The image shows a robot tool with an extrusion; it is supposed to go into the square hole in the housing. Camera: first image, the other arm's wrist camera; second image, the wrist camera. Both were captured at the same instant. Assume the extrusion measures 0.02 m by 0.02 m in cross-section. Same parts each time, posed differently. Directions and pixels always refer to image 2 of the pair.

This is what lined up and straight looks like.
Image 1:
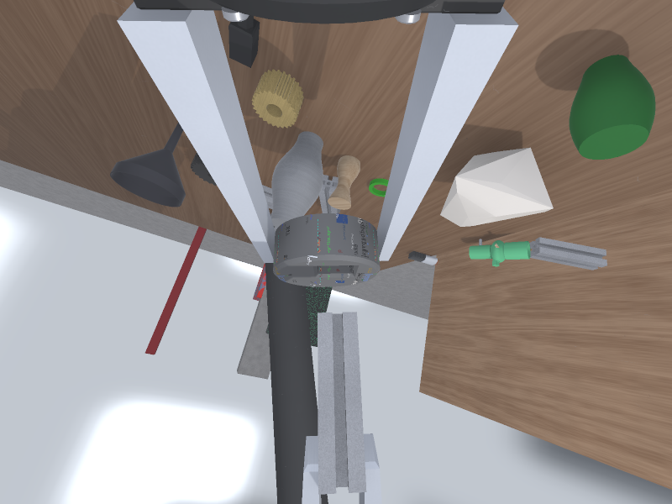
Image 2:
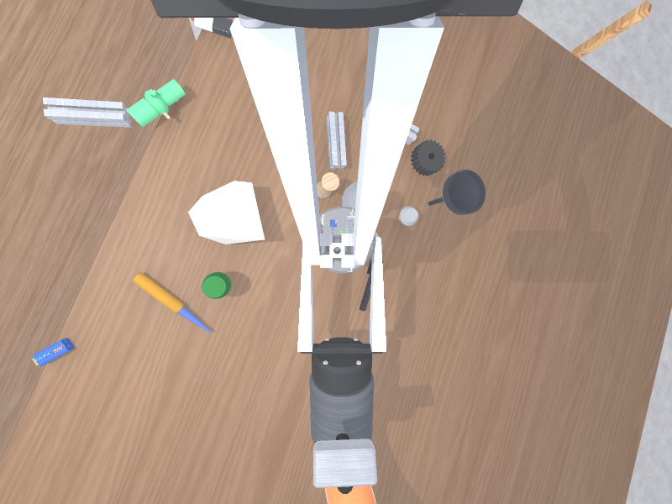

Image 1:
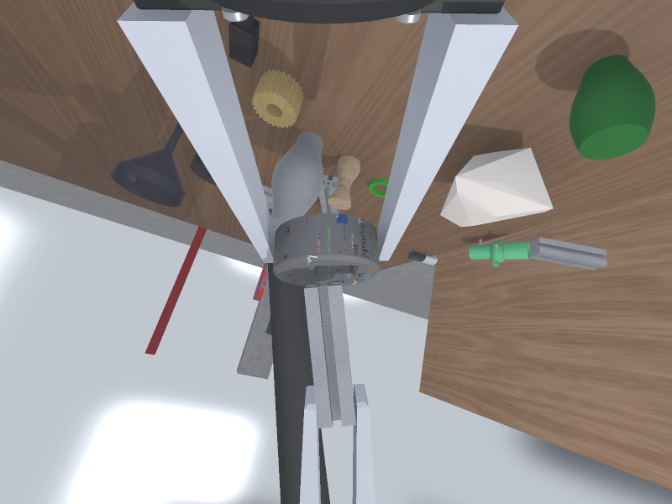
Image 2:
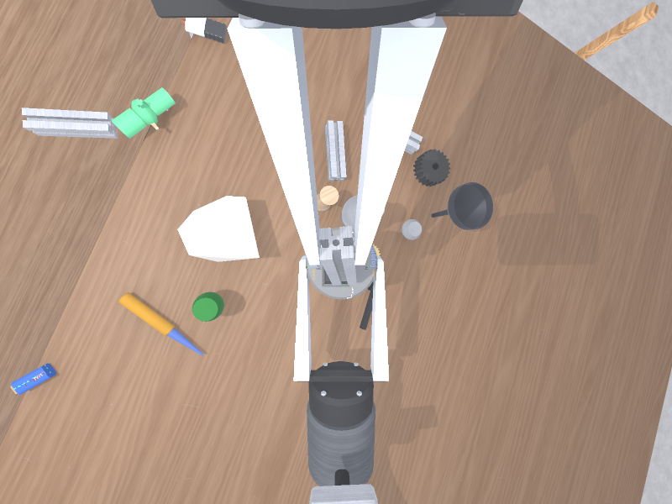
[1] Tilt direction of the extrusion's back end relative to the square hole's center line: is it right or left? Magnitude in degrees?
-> left, 5.0 deg
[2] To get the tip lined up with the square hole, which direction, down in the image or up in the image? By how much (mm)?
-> down, 1 mm
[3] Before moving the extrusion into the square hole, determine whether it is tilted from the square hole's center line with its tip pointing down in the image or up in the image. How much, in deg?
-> down, 19.7 deg
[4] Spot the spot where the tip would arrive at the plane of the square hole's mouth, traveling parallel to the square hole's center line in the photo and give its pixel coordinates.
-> (343, 272)
